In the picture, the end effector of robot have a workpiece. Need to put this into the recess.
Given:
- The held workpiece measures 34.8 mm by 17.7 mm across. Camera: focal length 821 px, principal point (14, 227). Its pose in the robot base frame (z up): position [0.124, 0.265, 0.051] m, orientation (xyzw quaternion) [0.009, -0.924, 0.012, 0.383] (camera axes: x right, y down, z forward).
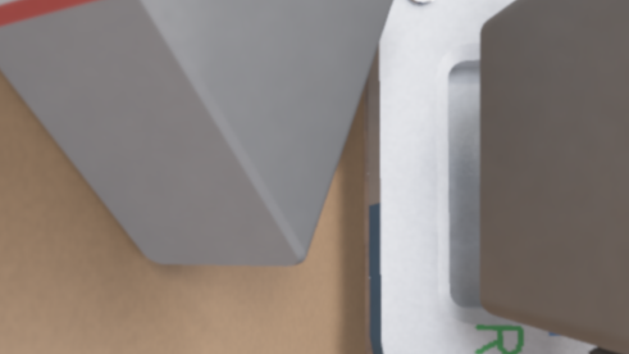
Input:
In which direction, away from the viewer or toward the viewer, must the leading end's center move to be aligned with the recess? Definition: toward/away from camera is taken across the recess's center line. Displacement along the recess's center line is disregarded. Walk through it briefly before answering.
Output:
Leading end at (563, 165), recess at (525, 182)
Gap along the axis ≈ 21.5 mm
Pushed straight in, it lands at (495, 181)
Its miss has a component of 28.6 px toward the viewer
Scale that way ≈ 7.88 px/mm
Offset = 28.6 / 7.88 = 3.6 mm
Answer: Away
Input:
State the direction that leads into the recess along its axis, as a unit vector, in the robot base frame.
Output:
[-0.84, 0.00, -0.54]
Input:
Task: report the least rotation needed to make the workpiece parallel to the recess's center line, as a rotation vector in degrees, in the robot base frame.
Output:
[1, -1, -1]
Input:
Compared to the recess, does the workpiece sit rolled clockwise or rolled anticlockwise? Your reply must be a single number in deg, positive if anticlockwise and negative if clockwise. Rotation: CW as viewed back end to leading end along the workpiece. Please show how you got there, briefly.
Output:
Across its leading end, its midline runs from (563, 17) to (563, 312)
Matched to the recess, that would run from (563, 17) to (563, 312)
So it's rolled about 0°
Answer: 0
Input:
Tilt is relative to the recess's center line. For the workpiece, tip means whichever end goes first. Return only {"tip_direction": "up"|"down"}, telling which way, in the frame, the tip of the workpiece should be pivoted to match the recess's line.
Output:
{"tip_direction": "down"}
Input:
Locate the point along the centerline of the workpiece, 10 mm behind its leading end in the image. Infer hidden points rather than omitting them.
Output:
(605, 158)
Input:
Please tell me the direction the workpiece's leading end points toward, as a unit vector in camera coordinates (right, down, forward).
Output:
[0.22, 0.00, 0.98]
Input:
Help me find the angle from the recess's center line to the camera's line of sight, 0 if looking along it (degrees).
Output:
20°
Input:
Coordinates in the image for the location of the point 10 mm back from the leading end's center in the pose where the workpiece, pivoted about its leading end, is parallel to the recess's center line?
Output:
(606, 155)
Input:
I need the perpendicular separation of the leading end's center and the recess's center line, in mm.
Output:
3.8 mm
